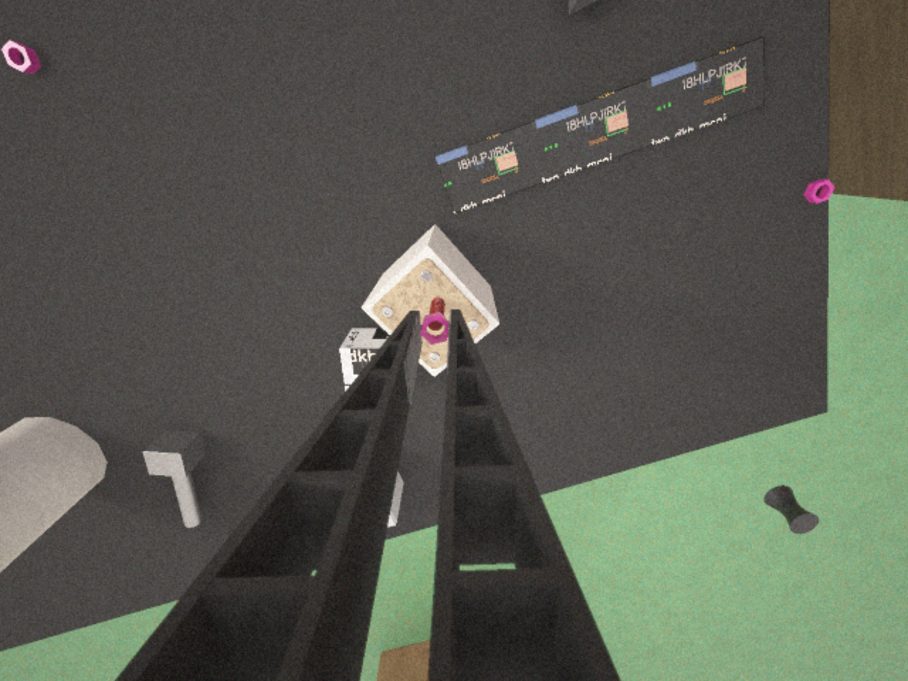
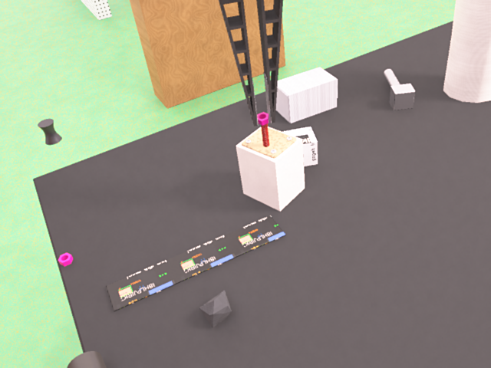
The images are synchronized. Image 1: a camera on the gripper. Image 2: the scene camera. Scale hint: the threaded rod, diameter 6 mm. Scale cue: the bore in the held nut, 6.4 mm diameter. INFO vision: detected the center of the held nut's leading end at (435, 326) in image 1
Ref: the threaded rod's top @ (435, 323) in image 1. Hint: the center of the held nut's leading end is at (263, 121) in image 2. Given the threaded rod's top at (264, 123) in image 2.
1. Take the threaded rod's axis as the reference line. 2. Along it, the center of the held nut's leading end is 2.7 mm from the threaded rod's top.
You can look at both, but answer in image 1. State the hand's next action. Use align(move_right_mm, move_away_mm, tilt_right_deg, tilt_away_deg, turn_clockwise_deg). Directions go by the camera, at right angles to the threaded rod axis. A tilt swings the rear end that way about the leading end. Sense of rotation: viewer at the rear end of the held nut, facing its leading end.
align(-0.2, 0.0, -3, 9, 0)
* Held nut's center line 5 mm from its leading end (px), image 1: (435, 329)
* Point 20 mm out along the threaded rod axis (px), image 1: (431, 346)
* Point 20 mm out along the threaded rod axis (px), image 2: (261, 103)
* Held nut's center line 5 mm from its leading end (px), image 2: (262, 116)
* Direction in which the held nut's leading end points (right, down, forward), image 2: [0.18, 0.65, 0.74]
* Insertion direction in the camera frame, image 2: [0.11, 0.76, 0.63]
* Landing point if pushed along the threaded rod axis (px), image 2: (263, 123)
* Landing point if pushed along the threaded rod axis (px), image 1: (435, 323)
